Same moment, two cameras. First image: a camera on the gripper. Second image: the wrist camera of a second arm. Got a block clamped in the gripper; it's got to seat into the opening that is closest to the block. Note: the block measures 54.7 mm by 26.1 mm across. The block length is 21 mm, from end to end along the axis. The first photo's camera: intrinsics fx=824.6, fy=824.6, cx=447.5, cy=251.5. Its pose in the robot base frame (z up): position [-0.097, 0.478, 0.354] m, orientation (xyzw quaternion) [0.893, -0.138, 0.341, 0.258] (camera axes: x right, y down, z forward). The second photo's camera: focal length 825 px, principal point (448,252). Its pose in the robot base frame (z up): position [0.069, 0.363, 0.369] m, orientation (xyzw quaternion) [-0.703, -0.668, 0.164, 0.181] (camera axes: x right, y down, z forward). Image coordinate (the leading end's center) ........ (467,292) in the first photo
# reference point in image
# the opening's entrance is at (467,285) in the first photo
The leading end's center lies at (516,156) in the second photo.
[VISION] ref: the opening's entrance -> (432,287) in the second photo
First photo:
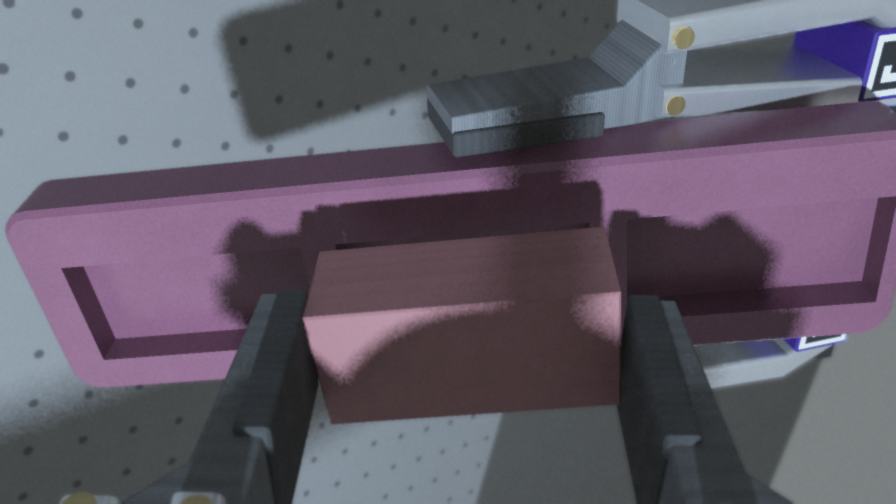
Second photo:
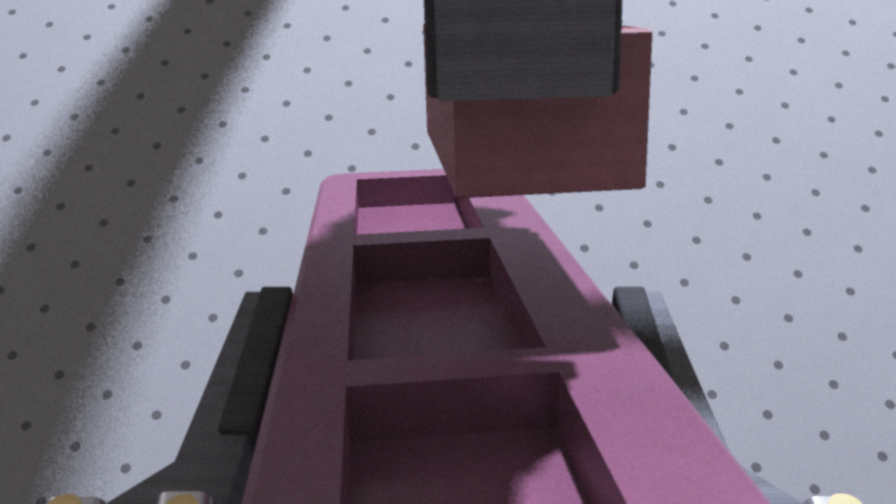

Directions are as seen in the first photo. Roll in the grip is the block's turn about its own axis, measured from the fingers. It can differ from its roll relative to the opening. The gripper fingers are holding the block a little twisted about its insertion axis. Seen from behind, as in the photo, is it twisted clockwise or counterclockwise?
Counterclockwise
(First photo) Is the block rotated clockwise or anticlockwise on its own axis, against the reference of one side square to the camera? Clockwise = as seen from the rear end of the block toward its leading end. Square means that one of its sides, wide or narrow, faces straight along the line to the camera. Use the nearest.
Anticlockwise
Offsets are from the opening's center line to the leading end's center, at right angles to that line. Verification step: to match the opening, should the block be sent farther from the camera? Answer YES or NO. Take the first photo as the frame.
YES
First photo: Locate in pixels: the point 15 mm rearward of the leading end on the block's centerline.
(466,341)
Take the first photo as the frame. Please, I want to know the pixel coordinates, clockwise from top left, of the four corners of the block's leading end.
(322,252), (602,227), (604,331), (346,350)
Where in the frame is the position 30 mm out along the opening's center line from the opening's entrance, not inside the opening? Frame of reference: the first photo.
(466,372)
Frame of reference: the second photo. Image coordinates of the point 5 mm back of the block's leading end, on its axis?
(516,126)
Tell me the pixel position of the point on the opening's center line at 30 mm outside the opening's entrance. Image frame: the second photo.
(426,115)
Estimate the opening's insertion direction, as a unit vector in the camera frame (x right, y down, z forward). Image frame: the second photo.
[0.03, 0.95, 0.30]
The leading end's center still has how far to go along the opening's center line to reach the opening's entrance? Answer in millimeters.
22.8 mm
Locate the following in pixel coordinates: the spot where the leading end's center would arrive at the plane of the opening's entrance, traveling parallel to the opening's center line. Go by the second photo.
(517,285)
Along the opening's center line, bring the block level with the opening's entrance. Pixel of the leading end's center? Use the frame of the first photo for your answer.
(468,231)
